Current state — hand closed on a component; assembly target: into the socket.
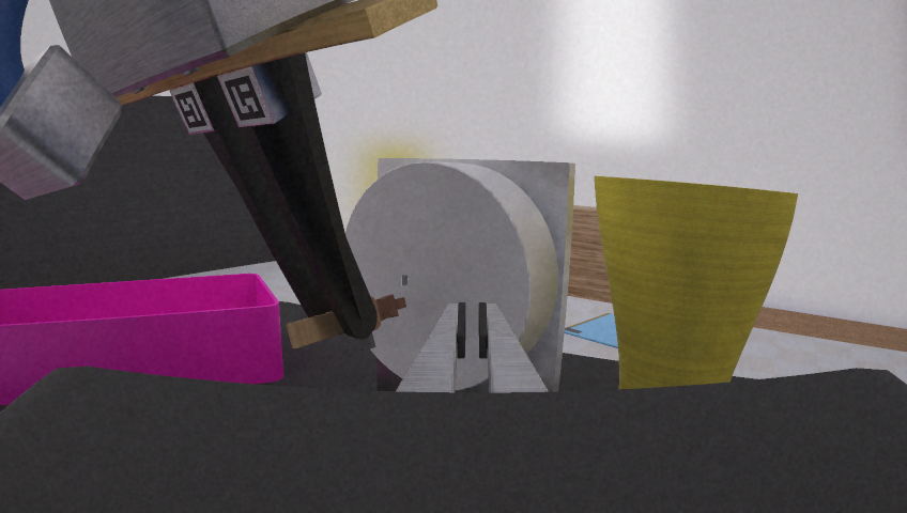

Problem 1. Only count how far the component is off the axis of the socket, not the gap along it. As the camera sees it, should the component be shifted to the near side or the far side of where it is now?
the far side
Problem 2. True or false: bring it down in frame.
False
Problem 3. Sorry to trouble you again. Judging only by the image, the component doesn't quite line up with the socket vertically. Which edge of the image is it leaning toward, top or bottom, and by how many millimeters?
Bottom, 8.7 mm
